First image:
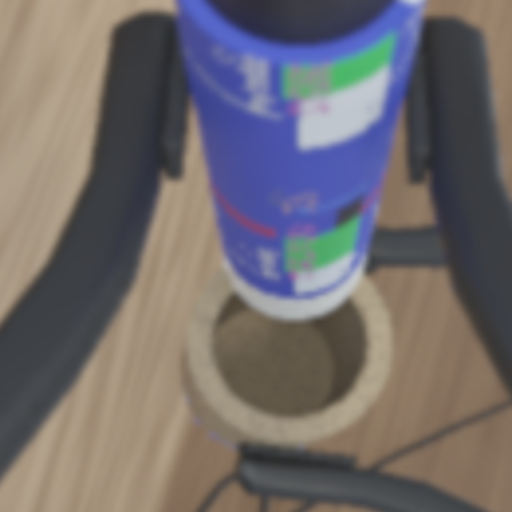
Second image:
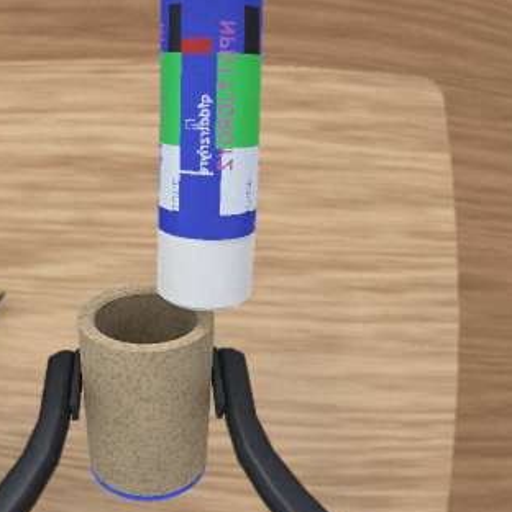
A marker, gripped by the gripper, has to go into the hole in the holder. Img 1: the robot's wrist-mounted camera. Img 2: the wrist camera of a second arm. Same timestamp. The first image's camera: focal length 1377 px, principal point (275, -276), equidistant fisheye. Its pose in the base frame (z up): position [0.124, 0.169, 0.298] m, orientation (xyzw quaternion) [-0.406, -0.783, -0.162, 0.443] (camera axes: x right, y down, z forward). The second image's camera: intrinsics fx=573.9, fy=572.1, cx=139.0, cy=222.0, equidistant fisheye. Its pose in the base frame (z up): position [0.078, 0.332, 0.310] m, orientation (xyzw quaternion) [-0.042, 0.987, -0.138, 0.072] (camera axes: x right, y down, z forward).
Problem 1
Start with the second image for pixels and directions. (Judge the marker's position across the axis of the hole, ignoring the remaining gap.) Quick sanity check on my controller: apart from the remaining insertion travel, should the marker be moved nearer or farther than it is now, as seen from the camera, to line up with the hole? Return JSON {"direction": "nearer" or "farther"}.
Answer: {"direction": "nearer"}
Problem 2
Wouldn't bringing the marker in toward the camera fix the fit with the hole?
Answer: Yes
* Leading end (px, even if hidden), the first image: (294, 252)
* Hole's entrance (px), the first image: (290, 341)
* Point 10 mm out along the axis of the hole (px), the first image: (298, 332)
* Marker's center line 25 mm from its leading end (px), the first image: (295, 203)
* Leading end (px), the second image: (203, 294)
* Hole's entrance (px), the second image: (145, 314)
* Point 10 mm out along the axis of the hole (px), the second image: (145, 268)
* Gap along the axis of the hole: 3.6 mm
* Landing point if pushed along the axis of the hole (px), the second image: (203, 310)
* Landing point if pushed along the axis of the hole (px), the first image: (291, 257)
